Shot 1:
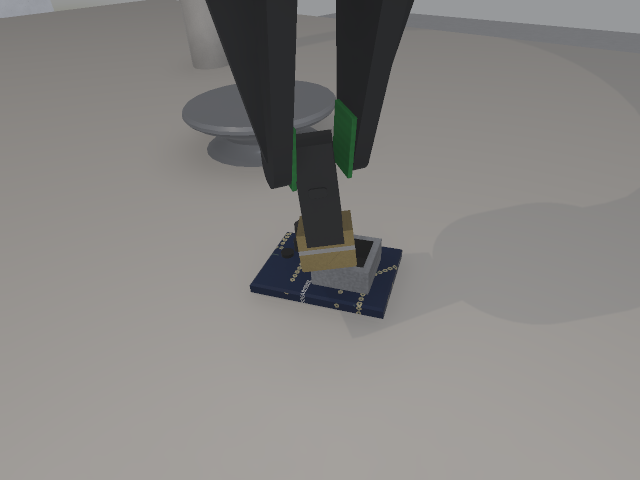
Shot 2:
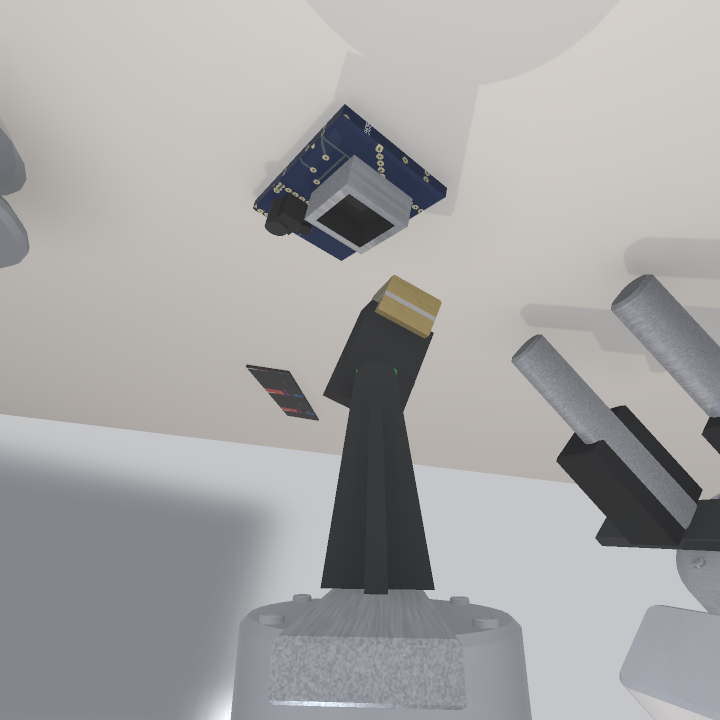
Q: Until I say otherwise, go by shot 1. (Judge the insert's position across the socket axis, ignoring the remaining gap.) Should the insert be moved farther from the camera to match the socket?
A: Yes
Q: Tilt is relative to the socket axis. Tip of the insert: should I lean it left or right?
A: Left.
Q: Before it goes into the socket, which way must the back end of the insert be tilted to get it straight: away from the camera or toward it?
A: The back end must be tilted 11° toward the camera.
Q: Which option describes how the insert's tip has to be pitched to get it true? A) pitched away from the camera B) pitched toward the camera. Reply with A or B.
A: A
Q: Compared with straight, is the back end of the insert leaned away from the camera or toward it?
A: Away from the camera
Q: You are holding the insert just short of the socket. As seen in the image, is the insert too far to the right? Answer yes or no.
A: No
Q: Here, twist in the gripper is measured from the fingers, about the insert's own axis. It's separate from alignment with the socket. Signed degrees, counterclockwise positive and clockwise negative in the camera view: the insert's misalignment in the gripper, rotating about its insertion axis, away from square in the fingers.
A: -23°
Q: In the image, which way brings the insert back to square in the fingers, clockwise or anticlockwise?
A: anticlockwise
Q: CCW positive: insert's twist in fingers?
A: -23°
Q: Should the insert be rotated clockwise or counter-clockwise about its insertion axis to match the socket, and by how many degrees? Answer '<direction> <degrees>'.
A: clockwise 19
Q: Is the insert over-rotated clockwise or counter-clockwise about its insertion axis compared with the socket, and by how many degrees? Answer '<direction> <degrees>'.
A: counter-clockwise 19
